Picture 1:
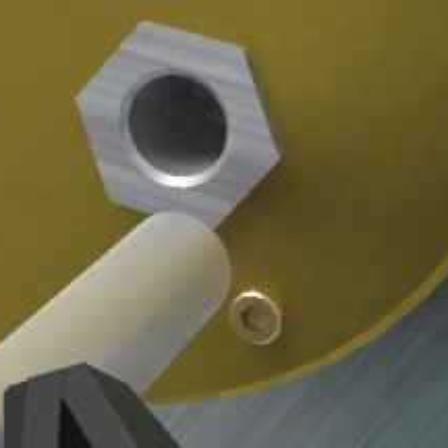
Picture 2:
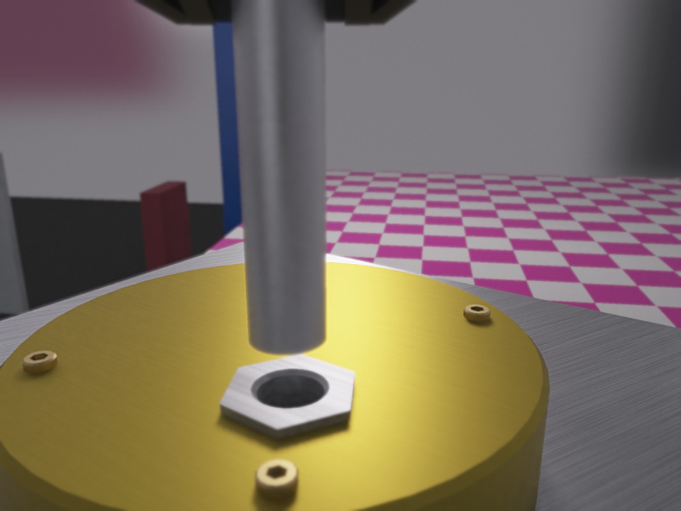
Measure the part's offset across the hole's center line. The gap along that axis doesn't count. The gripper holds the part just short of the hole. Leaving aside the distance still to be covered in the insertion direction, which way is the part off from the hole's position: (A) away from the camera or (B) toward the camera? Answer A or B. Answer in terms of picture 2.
B
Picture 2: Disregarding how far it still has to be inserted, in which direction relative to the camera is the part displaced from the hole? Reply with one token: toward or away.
toward
